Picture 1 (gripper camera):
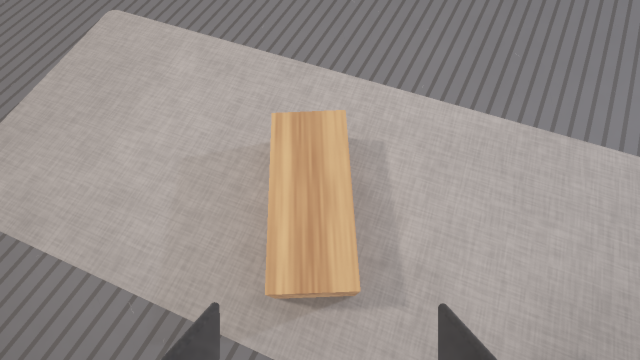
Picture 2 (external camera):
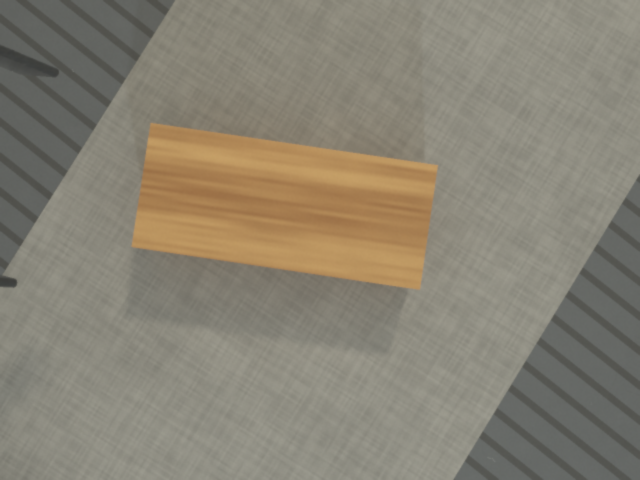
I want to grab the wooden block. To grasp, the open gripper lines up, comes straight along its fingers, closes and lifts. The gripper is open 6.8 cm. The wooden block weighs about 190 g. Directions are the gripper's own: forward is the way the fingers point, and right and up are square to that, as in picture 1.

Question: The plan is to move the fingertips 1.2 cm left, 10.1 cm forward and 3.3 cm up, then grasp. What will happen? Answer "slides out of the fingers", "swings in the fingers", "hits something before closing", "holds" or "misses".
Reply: misses

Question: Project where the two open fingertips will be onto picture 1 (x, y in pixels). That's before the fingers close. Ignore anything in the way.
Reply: [256, 201] and [361, 201]

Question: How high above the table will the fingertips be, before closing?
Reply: 5.2 cm
